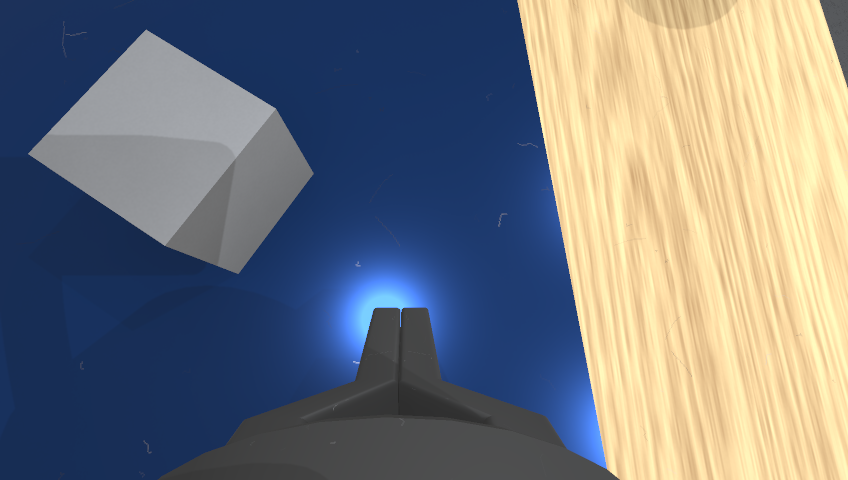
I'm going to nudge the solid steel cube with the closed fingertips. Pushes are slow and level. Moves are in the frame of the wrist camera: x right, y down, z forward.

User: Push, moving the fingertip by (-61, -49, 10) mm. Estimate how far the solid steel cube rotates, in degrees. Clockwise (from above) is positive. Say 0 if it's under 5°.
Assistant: 0
